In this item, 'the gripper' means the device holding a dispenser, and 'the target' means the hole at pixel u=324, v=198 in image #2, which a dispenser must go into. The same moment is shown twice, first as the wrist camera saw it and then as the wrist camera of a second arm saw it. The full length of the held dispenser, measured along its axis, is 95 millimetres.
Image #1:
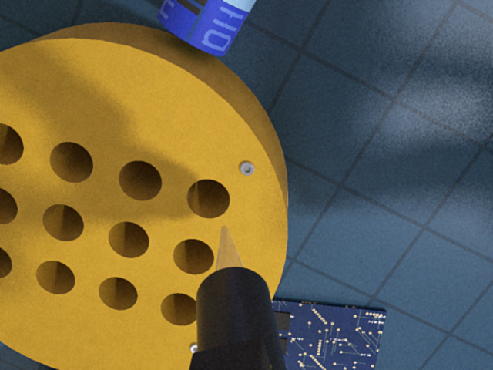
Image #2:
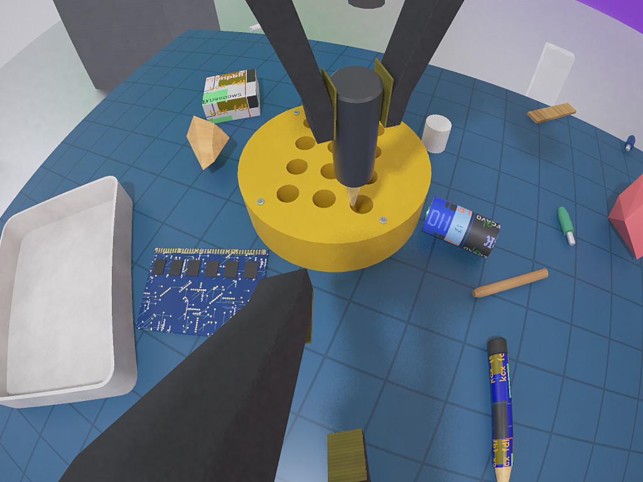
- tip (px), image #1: (224, 228)
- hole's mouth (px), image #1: (193, 257)
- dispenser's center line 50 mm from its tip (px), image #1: (237, 330)
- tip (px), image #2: (352, 204)
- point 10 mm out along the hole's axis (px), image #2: (323, 188)
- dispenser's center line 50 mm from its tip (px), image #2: (354, 154)
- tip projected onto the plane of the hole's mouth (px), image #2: (352, 213)
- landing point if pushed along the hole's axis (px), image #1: (227, 216)
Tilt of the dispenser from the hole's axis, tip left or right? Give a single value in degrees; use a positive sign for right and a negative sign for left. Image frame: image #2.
1
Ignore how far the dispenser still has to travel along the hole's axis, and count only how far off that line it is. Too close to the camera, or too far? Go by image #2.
Too close.
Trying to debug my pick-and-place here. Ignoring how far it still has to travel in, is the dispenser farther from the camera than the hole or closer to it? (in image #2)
Closer
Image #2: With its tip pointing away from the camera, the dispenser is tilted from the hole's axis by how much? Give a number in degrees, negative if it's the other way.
10
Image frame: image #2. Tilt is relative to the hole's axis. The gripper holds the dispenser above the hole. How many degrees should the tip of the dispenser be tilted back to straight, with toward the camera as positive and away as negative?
+10°
